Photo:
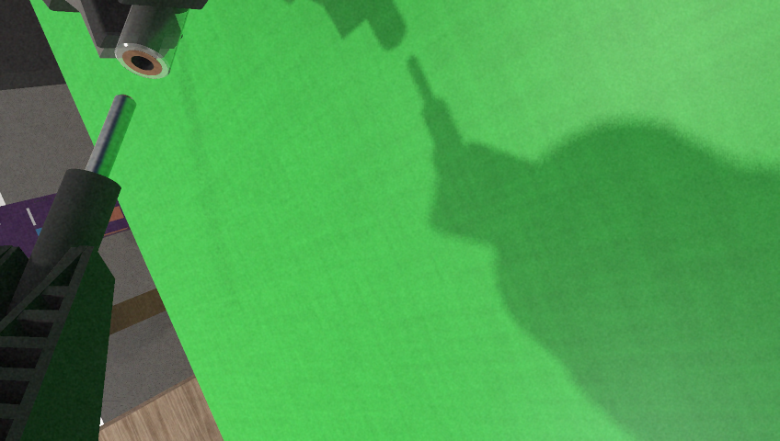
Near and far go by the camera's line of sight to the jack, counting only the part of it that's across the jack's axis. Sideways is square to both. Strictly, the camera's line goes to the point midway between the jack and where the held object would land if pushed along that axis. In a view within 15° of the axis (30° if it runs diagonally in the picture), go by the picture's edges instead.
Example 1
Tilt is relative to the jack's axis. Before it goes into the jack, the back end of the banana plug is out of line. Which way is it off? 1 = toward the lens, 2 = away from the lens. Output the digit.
2

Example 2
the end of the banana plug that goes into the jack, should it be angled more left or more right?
left

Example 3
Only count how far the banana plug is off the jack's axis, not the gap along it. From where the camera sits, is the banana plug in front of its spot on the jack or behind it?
in front
